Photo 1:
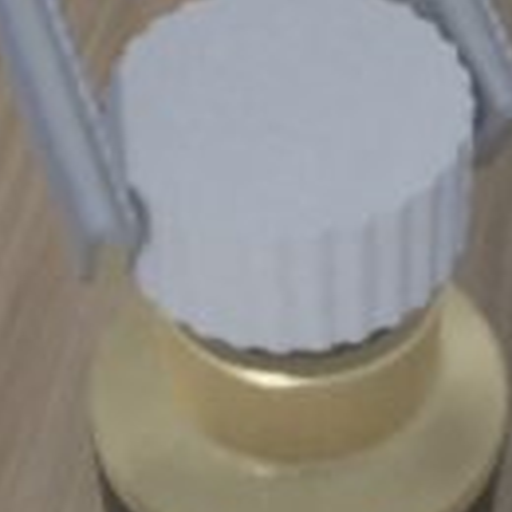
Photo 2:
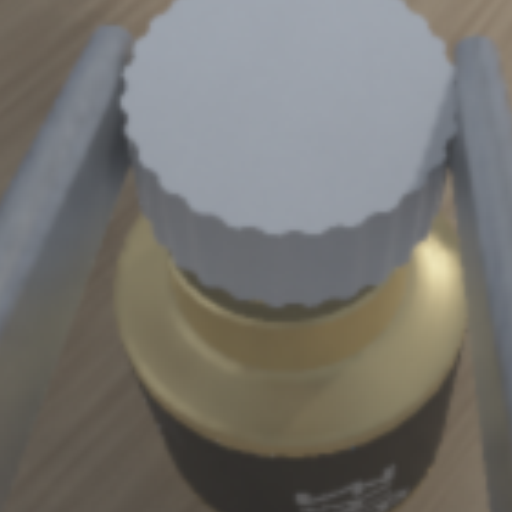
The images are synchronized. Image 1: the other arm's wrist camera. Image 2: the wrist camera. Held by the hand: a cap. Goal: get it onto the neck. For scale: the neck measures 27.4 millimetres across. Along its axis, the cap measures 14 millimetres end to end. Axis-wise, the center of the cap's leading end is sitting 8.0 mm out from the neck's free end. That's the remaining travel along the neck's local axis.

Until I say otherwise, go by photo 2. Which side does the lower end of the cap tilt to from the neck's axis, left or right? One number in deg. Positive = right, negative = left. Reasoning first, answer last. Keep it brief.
Lower end at (290, 170)
10 mm back along its center line: (290, 115)
If it were straight, that would be at (286, 115)
The difference has a component of 4.4 px right
At about 10.54 px/mm, that's 4.4 / 10.54 = 0.4 mm
Its tail end leans asin(0.4 / 10) = 2° that way, so its lower end points left
Answer: -2

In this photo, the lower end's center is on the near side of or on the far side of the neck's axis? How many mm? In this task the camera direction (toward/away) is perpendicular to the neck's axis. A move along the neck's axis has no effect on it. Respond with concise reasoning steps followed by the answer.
Photo 2: lower end at (290, 170), neck at (284, 213)
Photo 1: lower end at (292, 214), neck at (299, 267)
Let g be the gap along the axis, d the offset away from photo 2's camera, and s the offset to the right in photo 2
s ≈ 1.0 mm
In photo 2 it looks 4.4 mm out along the axis: 0.51 g + 0.86 d - 0.01 s = 4.4
In photo 1 it looks 4.7 mm out along the axis: 0.67 g - 0.64 d - 0.38 s = 4.7
Solving: g = 8.0 mm, d = 0.4 mm
Answer: Far side, 0.4 mm
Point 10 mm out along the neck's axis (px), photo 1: (299, 192)
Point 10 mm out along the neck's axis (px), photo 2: (279, 164)
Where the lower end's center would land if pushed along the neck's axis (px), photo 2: (293, 209)
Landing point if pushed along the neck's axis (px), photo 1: (292, 274)

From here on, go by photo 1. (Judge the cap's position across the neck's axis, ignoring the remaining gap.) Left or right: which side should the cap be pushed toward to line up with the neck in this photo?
right

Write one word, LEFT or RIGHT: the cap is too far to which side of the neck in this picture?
LEFT
